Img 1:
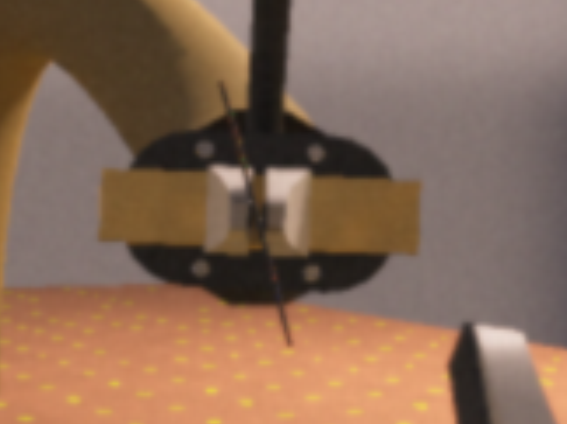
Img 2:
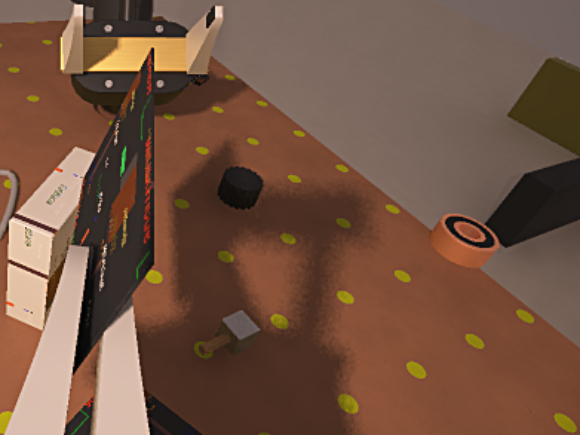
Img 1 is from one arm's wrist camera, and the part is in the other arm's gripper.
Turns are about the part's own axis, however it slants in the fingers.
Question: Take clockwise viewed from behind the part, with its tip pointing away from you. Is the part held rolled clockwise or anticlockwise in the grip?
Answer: clockwise

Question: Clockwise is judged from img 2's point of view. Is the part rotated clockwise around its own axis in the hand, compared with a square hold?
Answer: yes
